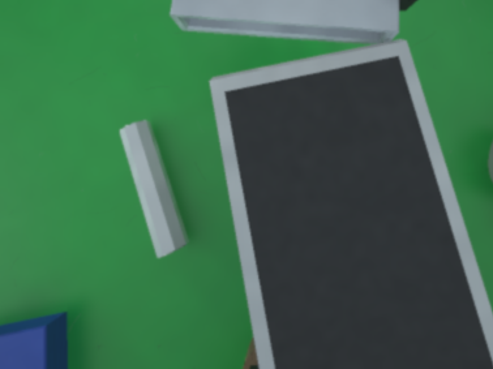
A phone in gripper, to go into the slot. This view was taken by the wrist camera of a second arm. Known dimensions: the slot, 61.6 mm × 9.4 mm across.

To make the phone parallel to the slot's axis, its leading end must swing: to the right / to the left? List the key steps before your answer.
Leading end at (307, 59)
50 mm back along its center line: (350, 235)
If it were straight, that would be at (296, 239)
The difference has a component of 54.5 px to the right
At about 3.74 px/mm, that's 54.5 / 3.74 = 14.6 mm
Its tail end leans asin(14.6 / 50) = 17° that way, so its leading end points to the left
Final answer: Right

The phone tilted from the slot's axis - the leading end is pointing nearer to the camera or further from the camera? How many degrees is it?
1° nearer

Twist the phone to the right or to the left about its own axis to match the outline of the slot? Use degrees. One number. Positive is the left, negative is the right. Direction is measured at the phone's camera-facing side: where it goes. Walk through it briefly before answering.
Across its leading end, its midline runs from (214, 79) to (397, 41)
Matched to the slot, that would run from (214, 79) to (399, 40)
So it's rolled about 3° to the right
Final answer: +3

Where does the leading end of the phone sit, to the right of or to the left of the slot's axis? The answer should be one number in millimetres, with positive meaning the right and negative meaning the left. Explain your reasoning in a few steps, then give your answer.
Leading end at (307, 59), slot at (282, 30)
Gap along the axis ≈ 8.5 mm
Pushed straight in, it lands at (309, 33)
Its miss has a component of 26.6 px to the right
Scale that way ≈ 3.24 px/mm
Offset = 26.6 / 3.24 = 8.2 mm
Final answer: +8.2

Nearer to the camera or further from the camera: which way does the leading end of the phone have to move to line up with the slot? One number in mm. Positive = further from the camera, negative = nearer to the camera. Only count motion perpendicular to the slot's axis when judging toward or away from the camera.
-0.6
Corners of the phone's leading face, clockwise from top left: (212, 77), (400, 39), (394, 43), (215, 80)
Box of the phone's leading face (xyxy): [212, 39, 400, 80]
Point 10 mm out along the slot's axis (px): (280, 62)
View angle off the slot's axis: 71°
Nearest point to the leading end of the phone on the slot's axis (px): (280, 57)
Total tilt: 17°
